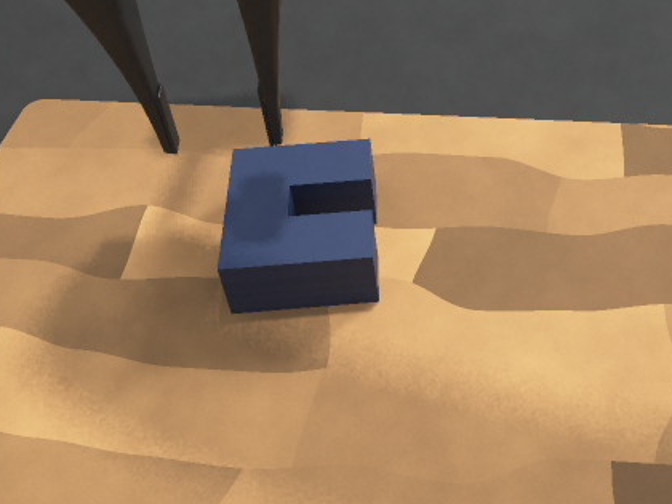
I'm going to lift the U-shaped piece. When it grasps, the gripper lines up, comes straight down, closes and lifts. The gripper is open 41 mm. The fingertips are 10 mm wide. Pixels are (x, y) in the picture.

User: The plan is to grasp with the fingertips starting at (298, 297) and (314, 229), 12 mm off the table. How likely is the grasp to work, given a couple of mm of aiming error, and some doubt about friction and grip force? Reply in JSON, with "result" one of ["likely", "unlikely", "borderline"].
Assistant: {"result": "likely"}
